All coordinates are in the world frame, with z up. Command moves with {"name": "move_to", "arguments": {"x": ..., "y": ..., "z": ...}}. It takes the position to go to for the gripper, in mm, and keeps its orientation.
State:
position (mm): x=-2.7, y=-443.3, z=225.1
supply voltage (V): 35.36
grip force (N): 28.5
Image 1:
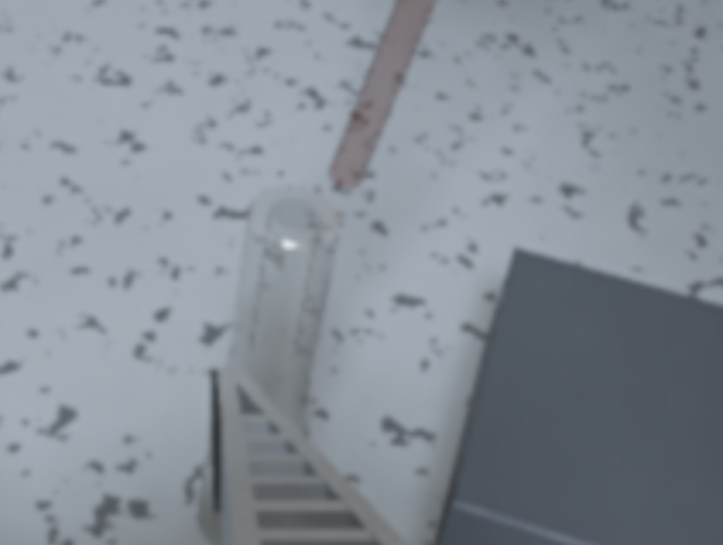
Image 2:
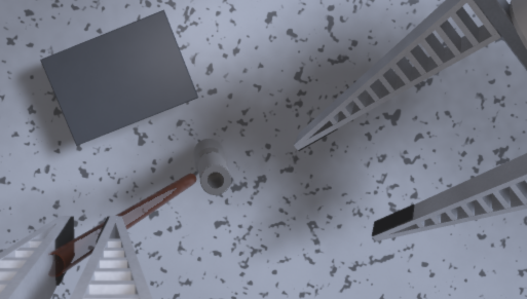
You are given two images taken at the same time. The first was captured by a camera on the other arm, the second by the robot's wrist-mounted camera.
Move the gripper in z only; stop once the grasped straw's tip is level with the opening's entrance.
{"name": "move_to", "arguments": {"x": -2.7, "y": -443.3, "z": 224.0}}

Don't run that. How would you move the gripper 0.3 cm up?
{"name": "move_to", "arguments": {"x": -2.7, "y": -443.3, "z": 228.1}}

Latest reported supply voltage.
35.36 V
